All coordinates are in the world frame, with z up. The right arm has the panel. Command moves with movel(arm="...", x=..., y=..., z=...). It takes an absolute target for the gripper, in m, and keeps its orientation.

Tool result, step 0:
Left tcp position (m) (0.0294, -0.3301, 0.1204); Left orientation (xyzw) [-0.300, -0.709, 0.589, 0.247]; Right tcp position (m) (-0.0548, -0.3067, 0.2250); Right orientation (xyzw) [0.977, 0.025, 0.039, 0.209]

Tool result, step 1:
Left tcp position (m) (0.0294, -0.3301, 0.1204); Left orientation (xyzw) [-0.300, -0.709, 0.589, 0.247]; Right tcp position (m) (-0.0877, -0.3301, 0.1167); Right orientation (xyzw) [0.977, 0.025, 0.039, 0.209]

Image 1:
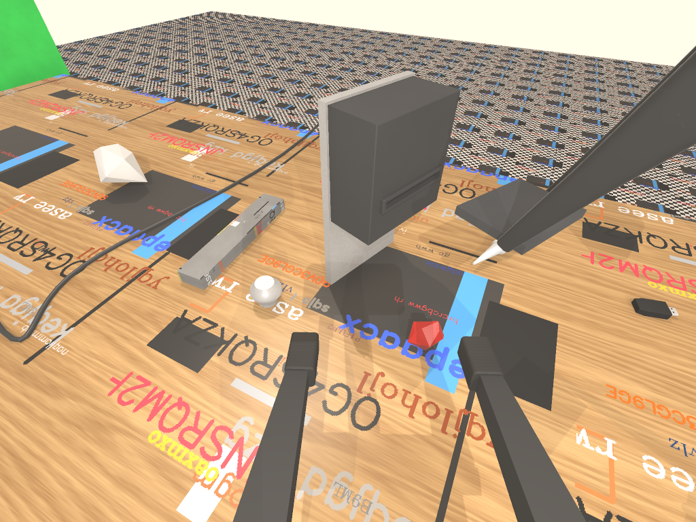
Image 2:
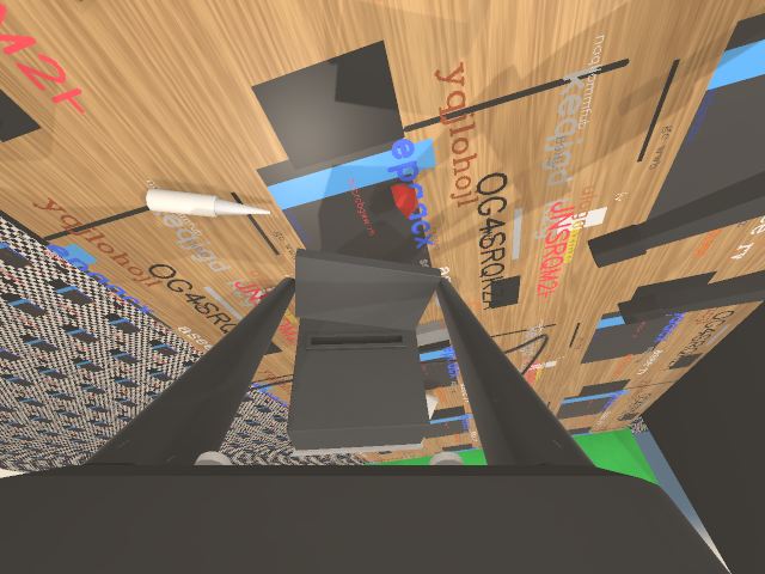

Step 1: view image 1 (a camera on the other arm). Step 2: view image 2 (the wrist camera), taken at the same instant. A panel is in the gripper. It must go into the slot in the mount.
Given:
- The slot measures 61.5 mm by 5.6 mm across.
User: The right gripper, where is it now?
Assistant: (-0.0877, -0.3301, 0.1167)

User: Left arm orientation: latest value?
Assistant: [-0.300, -0.709, 0.589, 0.247]
